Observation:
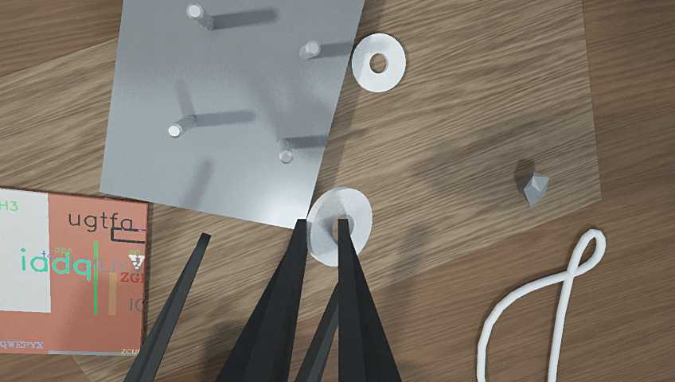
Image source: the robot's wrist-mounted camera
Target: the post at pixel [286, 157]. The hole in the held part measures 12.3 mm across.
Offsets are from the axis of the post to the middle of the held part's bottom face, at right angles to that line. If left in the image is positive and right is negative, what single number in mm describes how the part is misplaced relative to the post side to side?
-10.8 mm
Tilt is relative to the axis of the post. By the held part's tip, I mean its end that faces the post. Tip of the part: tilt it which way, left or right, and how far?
28° to the right
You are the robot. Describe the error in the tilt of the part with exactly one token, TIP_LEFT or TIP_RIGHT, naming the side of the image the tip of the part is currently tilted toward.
TIP_LEFT
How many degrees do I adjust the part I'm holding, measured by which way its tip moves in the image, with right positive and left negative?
28°
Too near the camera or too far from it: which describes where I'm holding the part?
Too far from it.
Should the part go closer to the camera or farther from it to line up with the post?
Closer
